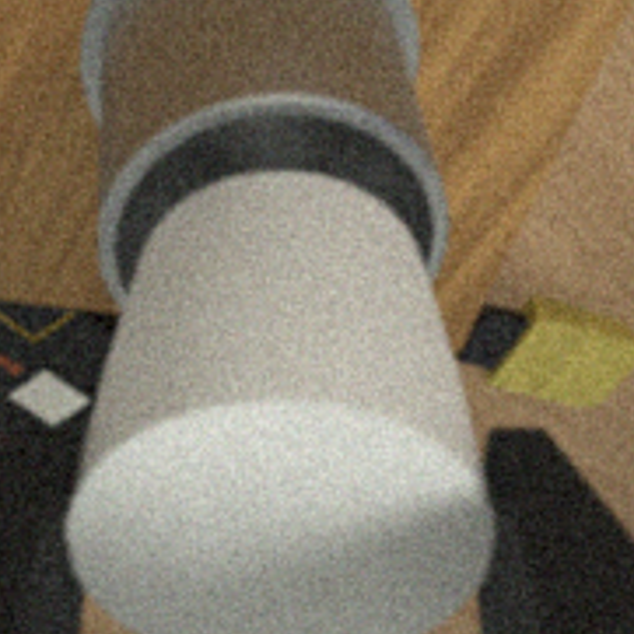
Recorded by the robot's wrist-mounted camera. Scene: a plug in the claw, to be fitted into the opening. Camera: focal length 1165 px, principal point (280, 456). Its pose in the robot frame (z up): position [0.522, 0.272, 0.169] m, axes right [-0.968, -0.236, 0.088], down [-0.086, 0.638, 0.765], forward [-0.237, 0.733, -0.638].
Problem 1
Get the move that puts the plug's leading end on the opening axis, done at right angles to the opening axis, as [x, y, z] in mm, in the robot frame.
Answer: [0.1, -0.2, 0.0]
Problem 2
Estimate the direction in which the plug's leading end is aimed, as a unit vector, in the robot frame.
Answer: [-0.10, 0.03, -0.99]
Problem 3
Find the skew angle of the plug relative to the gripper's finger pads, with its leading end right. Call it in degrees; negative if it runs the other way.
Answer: 0
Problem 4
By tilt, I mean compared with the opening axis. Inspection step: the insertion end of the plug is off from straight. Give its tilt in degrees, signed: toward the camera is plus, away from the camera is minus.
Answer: -3°
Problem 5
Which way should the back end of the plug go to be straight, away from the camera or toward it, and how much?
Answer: Away from the camera, 3 degrees.
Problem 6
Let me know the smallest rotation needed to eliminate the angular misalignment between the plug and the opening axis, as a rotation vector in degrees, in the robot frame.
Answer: [-2, -6, 0]
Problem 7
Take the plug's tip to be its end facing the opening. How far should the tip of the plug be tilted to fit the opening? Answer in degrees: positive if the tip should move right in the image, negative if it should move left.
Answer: -5°
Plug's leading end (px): (280, 294)
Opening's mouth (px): (275, 251)
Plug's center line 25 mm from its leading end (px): (280, 520)
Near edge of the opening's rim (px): (257, 115)
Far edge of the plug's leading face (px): (293, 396)
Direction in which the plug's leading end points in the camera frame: [0.00, -0.73, 0.68]
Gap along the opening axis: 5 mm
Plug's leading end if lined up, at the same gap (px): (280, 292)
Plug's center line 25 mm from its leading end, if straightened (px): (311, 531)
